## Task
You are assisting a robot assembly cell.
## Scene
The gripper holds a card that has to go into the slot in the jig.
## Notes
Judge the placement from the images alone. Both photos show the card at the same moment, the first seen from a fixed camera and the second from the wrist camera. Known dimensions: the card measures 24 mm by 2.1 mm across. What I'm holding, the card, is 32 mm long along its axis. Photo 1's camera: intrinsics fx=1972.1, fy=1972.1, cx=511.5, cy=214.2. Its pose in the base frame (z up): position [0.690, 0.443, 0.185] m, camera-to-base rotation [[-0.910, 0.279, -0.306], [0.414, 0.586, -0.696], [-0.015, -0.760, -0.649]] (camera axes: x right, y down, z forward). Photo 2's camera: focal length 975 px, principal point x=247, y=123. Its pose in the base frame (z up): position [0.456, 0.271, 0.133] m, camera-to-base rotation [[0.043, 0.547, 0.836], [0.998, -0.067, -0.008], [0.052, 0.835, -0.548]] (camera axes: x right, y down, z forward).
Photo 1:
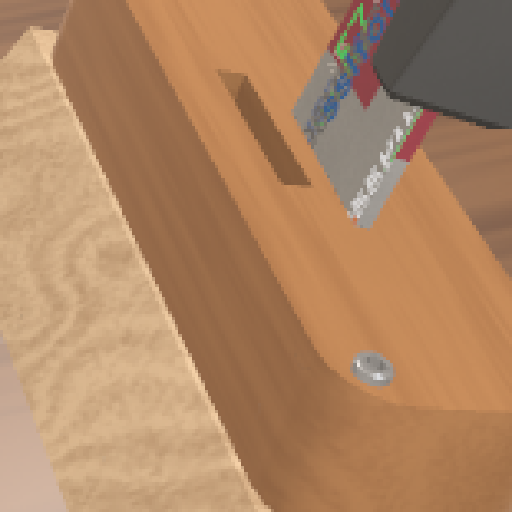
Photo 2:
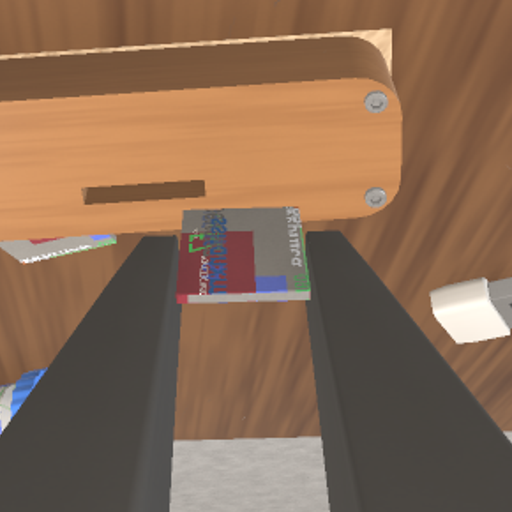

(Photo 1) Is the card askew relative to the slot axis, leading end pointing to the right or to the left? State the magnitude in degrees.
6° left

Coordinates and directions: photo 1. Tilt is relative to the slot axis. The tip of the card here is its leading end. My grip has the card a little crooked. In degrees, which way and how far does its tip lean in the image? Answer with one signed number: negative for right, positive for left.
6°

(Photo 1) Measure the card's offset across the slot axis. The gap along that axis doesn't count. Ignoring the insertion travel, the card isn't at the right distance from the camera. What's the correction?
Move it farther from the camera.

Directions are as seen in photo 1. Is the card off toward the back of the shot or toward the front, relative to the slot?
Toward the front

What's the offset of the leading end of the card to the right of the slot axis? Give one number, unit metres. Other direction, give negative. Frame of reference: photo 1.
0.0095

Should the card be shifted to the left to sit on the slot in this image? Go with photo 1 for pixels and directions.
Yes

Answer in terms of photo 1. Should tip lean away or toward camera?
away

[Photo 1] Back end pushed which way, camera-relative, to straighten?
Toward the camera.

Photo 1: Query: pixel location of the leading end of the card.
x=328, y=169

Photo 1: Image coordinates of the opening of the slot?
x=262, y=126

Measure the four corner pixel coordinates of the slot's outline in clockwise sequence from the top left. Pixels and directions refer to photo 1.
x=215, y=69, x=245, y=73, x=313, y=187, x=281, y=183

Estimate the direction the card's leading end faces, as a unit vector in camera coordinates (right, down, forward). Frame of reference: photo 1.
[-0.49, 0.79, 0.37]

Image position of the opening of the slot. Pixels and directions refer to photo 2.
x=143, y=192

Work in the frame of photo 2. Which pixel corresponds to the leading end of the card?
x=241, y=212

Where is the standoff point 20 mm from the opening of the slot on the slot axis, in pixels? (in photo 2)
x=137, y=249

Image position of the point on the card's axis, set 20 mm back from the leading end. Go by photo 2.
x=242, y=262

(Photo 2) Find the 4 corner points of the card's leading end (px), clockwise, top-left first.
x=183, y=209, x=298, y=206, x=298, y=214, x=183, y=218

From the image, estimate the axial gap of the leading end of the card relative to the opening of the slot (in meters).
0.0075

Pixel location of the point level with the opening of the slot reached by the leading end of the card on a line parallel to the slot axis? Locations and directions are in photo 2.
x=240, y=192

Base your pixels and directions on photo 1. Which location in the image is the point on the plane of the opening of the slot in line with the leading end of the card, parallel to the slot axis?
x=306, y=219
